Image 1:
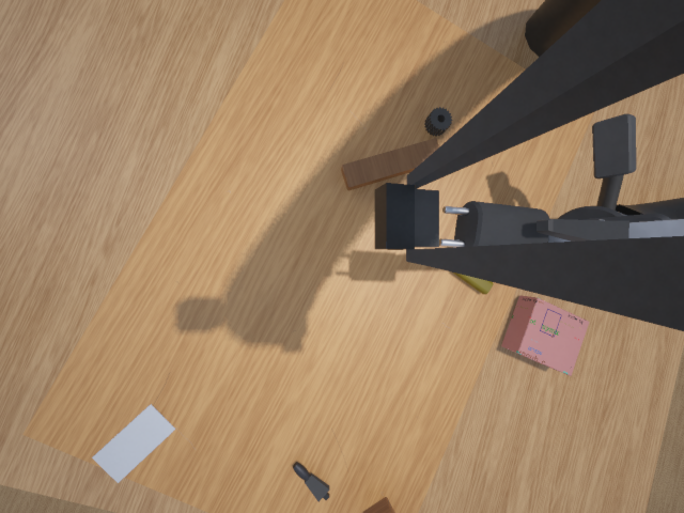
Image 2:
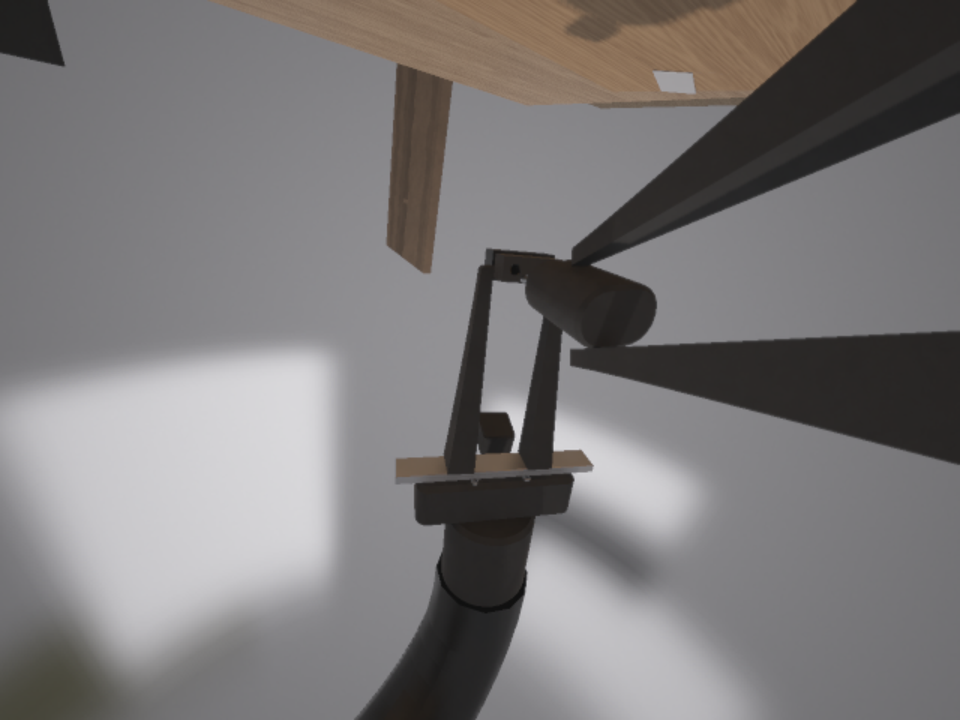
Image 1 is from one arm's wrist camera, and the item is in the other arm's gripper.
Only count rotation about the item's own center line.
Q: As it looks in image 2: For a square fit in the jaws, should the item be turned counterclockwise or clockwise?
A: Clockwise
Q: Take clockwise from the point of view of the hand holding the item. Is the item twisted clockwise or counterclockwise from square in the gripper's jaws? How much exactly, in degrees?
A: 8 deg counterclockwise
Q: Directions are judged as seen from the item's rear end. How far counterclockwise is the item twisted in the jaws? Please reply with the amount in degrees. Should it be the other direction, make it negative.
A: +8
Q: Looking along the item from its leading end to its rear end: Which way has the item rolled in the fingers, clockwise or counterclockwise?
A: Clockwise
